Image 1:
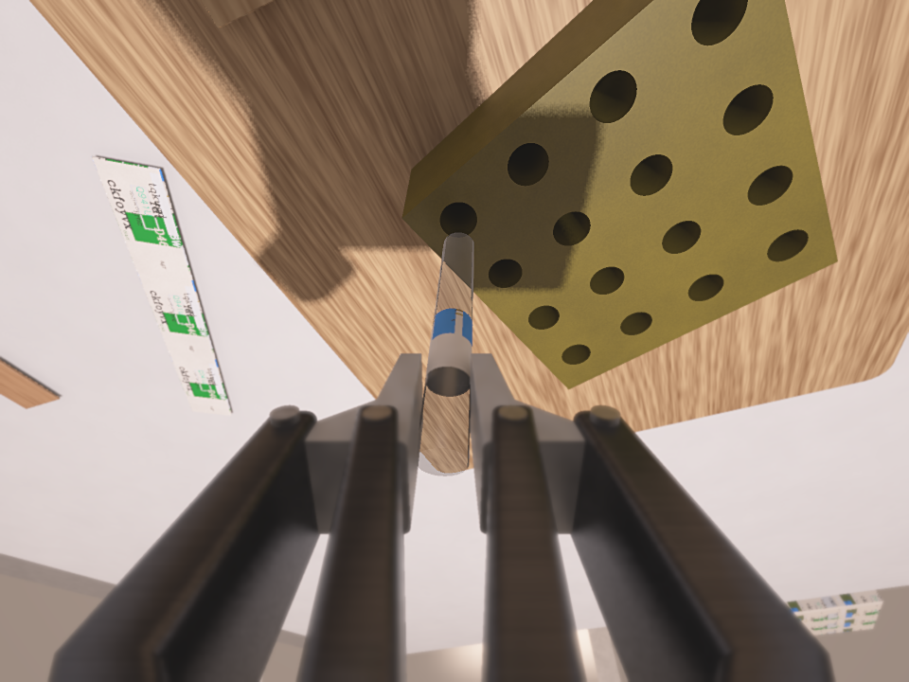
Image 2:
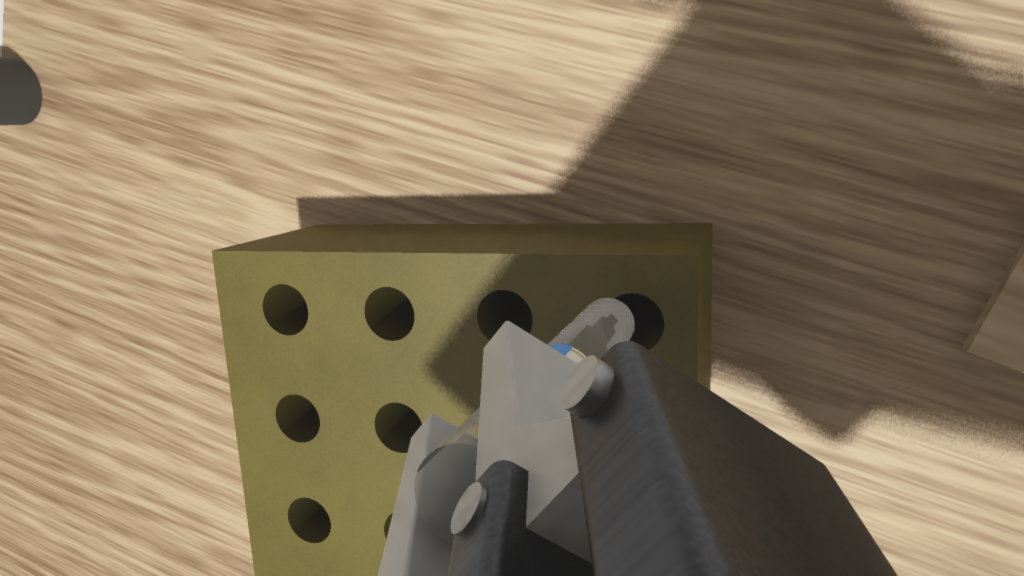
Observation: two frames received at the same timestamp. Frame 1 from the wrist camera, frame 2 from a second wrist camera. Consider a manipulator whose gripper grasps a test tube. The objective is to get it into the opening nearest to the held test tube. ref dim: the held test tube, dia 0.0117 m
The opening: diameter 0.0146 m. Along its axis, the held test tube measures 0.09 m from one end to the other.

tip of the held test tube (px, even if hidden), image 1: (458, 245)
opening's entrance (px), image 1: (458, 220)
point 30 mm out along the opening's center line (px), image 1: (460, 260)
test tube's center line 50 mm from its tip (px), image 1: (451, 334)
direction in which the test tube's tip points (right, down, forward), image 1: [0.06, -0.70, 0.72]
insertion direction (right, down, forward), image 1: [0.00, -0.68, 0.73]
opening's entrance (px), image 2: (632, 323)
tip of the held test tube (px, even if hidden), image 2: (608, 323)
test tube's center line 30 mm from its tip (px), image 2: (581, 356)
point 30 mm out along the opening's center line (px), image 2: (608, 363)
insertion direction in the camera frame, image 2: [0.31, -0.22, 0.93]
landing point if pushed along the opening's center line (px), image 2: (617, 310)
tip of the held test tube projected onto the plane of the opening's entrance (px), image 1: (458, 231)
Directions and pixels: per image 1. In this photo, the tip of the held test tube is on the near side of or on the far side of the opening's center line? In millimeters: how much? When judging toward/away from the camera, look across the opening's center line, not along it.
far side, 4.6 mm
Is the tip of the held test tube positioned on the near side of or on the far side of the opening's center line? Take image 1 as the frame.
far side
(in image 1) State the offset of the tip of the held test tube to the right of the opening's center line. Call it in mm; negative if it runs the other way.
-0.2
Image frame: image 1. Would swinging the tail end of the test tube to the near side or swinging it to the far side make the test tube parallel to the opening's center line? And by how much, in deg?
near side, 1°
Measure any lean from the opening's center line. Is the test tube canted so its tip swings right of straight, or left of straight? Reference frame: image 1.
Right
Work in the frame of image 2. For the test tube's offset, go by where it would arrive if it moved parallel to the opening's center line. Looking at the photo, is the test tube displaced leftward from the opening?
Yes
